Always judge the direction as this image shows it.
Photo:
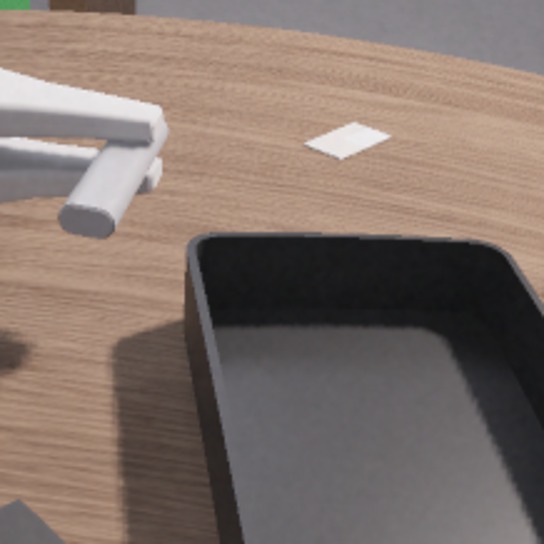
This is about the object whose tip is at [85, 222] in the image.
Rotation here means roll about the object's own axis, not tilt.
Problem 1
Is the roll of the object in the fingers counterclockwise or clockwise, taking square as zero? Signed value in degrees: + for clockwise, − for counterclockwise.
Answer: 5.4
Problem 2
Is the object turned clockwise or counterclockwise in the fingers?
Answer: clockwise
